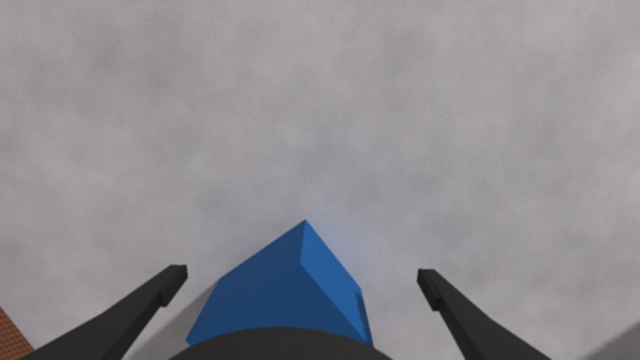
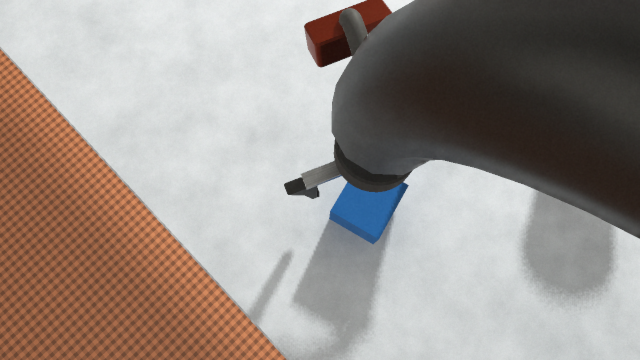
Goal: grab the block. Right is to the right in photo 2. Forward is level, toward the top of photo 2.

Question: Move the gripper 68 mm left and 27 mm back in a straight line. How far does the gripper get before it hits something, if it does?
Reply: About 37 mm
